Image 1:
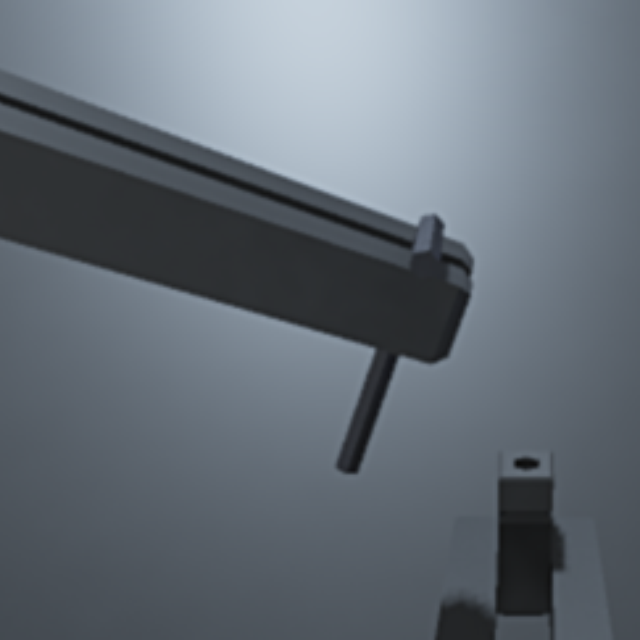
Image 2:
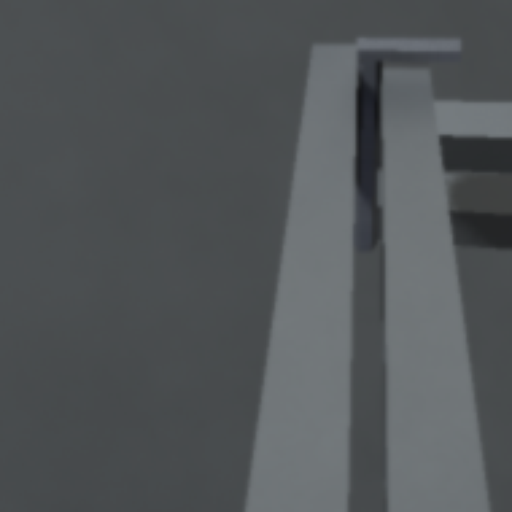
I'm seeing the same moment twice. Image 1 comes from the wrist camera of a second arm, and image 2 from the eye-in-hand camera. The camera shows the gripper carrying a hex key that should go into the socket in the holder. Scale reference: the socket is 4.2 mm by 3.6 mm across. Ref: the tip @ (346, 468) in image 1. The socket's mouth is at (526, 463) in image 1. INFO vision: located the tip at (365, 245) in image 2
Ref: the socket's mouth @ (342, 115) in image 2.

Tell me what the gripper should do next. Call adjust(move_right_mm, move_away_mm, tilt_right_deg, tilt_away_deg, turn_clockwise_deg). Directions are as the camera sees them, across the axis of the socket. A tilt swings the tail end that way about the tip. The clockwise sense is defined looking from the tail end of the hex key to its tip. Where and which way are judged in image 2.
adjust(-3.8, 23.7, 0, -19, 1)
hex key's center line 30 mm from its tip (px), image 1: (417, 266)
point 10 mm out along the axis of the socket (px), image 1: (527, 398)
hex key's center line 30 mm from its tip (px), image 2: (369, 78)
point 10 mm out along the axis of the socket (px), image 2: (342, 78)
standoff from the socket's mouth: 0.0012 m
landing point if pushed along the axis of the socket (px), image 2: (364, 249)
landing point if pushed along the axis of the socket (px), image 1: (347, 476)
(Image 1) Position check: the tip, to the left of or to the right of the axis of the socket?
left
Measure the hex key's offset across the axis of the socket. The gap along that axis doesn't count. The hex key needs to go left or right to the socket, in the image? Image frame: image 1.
Right
